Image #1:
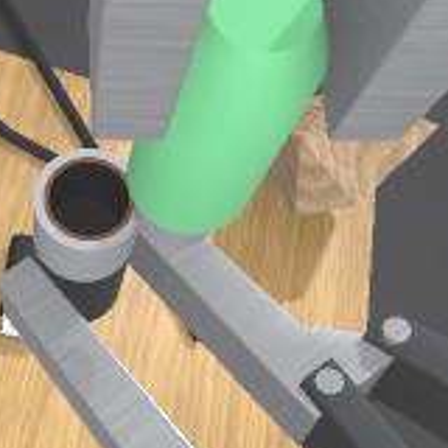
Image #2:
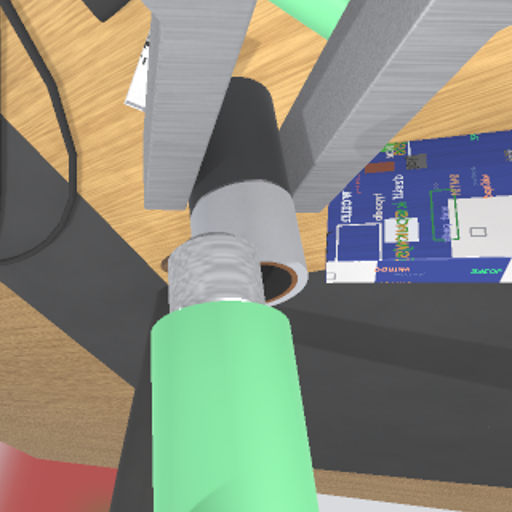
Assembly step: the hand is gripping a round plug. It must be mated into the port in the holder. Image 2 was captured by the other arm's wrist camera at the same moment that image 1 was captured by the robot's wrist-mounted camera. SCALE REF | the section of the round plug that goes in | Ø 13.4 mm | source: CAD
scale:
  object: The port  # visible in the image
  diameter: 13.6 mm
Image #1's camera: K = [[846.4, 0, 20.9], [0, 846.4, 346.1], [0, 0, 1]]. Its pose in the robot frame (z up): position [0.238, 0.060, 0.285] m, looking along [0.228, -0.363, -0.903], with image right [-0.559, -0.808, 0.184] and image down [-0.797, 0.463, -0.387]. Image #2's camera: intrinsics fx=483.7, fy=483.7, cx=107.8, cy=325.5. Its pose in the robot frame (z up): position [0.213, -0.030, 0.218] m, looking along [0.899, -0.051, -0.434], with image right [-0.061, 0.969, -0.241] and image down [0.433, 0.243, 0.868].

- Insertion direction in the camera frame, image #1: [0.01, 0.27, 0.96]
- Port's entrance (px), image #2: x=250, y=286
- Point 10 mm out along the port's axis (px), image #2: x=258, y=338
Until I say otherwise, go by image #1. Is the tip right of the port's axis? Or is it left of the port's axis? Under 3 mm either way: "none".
Right
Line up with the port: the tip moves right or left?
Left
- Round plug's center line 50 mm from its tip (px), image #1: x=255, y=22
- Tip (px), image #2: x=211, y=250
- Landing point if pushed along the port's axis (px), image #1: x=172, y=216
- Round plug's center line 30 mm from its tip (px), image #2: x=228, y=449
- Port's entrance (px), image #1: x=88, y=198
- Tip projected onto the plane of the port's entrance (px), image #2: x=211, y=249
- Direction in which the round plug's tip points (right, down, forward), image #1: [-0.01, 0.27, 0.96]
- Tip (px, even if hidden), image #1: x=172, y=215
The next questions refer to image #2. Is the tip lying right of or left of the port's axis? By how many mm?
Left, 5 mm
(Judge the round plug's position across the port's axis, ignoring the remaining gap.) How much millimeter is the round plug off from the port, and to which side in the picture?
5 mm to the left
